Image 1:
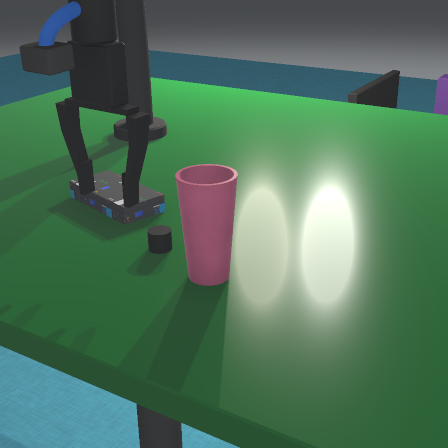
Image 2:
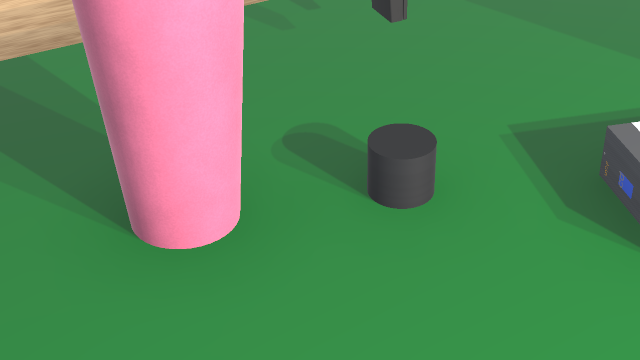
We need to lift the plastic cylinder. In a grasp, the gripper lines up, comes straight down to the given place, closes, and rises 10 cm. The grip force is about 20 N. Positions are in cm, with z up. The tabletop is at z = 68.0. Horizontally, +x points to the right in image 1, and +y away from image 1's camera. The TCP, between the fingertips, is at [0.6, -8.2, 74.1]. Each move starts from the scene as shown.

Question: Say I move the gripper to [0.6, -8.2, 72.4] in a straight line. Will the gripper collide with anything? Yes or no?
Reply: No

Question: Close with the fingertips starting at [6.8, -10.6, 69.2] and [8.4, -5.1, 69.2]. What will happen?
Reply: A finger catches its edge, and pushes it aside.

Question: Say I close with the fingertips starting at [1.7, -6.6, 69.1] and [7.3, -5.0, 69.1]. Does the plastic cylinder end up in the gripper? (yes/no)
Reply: no

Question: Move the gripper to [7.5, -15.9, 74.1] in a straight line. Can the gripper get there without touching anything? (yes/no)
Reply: no

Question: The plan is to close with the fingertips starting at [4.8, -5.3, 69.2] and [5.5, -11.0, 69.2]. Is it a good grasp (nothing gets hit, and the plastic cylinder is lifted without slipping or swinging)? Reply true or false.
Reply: true

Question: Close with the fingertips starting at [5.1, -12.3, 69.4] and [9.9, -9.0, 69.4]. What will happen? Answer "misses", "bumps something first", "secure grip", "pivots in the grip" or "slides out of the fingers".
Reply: misses
